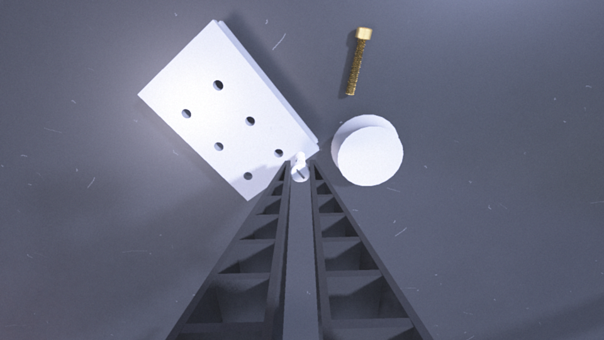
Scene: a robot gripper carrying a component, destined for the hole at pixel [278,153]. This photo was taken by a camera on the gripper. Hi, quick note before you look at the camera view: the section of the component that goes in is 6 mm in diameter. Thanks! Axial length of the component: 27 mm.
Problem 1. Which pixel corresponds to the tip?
[300, 155]

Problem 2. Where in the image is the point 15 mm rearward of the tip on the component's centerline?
[300, 165]

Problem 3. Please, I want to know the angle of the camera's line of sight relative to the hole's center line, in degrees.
24

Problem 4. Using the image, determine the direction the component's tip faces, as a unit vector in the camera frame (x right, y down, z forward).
[-0.01, -0.44, 0.90]

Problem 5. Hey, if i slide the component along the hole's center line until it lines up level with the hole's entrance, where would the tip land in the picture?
[300, 155]

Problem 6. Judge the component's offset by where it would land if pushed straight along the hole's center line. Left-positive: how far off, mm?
-15 mm

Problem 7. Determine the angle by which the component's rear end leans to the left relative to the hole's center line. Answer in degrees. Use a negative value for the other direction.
0

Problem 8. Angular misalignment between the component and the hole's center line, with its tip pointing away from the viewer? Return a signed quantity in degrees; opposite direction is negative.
0
